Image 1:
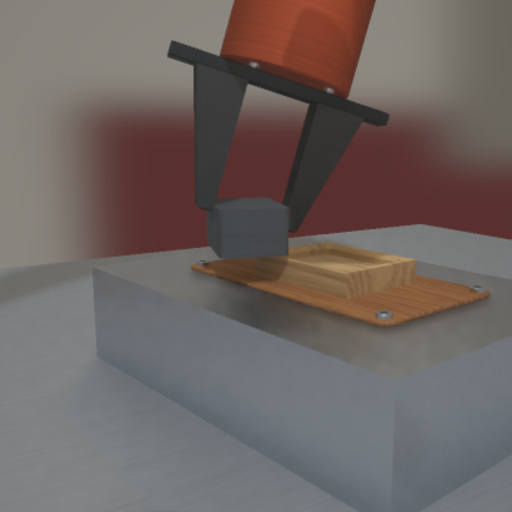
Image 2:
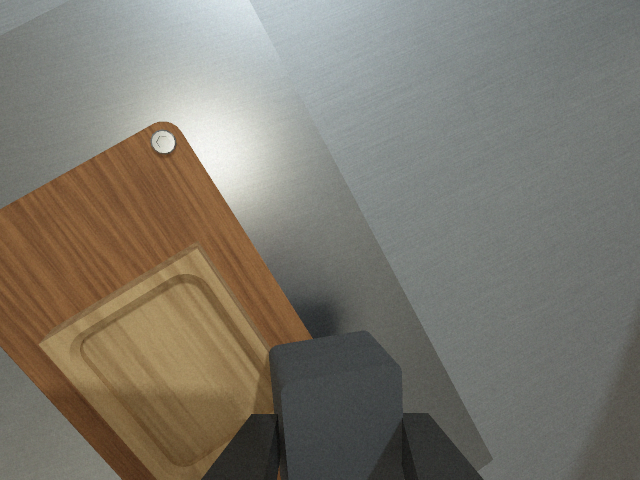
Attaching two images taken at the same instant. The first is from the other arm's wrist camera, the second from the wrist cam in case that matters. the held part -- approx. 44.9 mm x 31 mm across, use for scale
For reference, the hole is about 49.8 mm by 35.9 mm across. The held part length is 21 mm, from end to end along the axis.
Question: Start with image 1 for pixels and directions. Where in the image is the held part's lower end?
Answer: [246, 248]
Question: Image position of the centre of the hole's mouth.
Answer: [335, 255]
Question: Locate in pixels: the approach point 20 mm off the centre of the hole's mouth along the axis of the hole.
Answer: [335, 213]
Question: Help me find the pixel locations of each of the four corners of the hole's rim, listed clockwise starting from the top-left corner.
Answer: [271, 252], [326, 244], [401, 259], [345, 270]
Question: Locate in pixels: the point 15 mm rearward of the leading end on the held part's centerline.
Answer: [245, 216]
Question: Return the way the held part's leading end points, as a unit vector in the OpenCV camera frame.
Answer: [-0.02, 0.98, 0.19]
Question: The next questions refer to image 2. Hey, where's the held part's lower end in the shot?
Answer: [325, 406]
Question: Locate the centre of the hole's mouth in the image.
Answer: [185, 380]
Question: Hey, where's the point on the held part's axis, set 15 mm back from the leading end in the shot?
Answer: [340, 437]
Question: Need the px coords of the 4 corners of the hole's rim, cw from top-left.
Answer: [68, 348], [191, 273], [285, 407], [179, 478]
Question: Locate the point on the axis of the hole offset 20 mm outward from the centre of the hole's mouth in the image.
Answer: [181, 422]
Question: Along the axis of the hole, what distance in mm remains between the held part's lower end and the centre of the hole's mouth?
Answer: 2 mm
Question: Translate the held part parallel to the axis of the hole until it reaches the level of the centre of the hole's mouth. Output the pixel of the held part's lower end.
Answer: [323, 402]
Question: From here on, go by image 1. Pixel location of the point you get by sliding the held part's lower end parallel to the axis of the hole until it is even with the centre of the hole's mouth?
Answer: [246, 253]
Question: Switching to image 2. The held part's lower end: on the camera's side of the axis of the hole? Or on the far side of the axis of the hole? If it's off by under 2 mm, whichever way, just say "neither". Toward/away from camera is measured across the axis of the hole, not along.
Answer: Far side
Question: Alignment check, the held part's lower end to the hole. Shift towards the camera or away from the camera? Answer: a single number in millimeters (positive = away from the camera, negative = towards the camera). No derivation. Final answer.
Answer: -19
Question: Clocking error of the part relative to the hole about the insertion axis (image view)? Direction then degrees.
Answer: CW 25.9 deg
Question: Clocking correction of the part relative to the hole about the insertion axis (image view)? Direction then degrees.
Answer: CCW 25.9 deg
